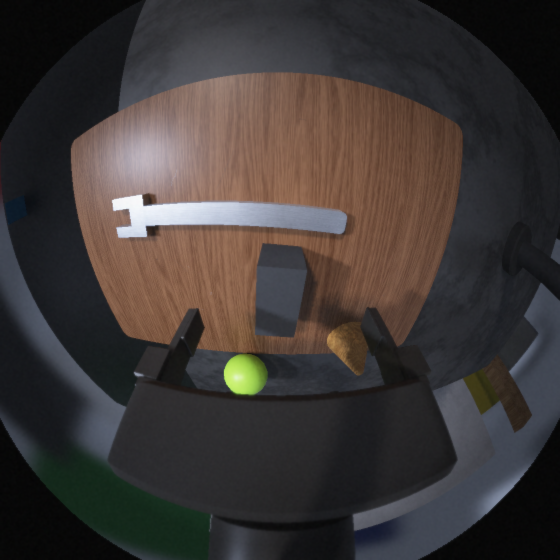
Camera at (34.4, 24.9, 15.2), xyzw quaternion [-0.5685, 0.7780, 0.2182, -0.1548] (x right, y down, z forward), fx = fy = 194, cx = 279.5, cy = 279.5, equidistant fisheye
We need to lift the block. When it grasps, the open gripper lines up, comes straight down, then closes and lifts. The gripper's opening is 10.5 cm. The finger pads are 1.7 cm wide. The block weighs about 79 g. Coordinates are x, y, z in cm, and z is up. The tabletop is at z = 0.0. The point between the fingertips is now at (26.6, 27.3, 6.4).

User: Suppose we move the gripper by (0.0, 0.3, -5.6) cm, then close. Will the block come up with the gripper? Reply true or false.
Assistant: true

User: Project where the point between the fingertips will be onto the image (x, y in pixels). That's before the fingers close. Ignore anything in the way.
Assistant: (279, 275)

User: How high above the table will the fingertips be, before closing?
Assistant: 0.8 cm

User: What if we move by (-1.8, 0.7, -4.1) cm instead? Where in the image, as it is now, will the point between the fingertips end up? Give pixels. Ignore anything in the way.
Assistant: (281, 303)

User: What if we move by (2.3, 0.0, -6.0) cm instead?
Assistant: (273, 249)
